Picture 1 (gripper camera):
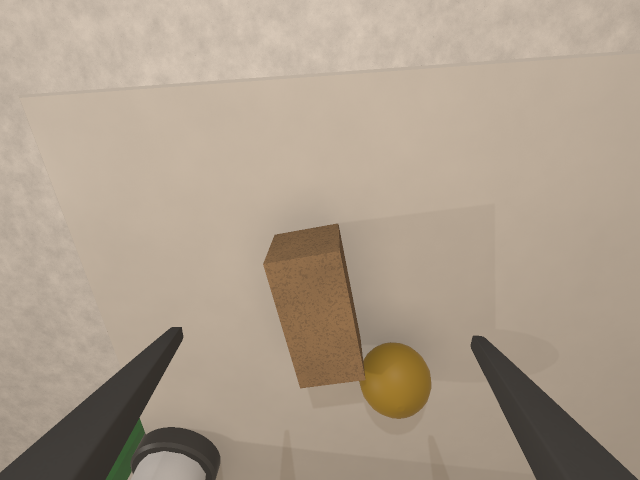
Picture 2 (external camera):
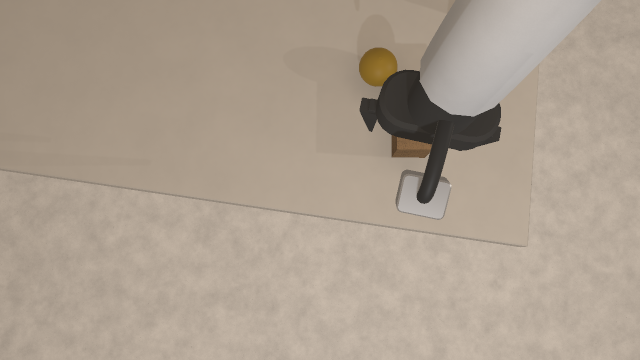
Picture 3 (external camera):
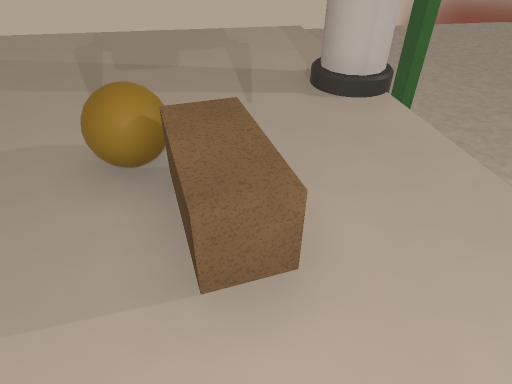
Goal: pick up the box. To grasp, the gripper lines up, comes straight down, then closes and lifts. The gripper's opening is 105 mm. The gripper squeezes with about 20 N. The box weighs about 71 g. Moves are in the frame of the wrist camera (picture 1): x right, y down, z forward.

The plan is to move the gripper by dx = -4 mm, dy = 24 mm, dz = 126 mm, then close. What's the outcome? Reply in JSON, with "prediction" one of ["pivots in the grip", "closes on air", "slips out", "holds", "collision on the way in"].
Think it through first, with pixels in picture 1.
Open fingertips: (246, 319) and (390, 323)
Their height above the table: 43 mm
Way in: clear.
The fingers overlap it by 8 mm from their tips.
Width at the pads: 52 mm
Once gripped, the pads press on it about 10° from head-on.
Weight: about 71 g
Center of mass: (319, 306), 1 mm horizontally from the middle of where it's gripped
The pads can hold that.
Answer: {"prediction": "holds"}
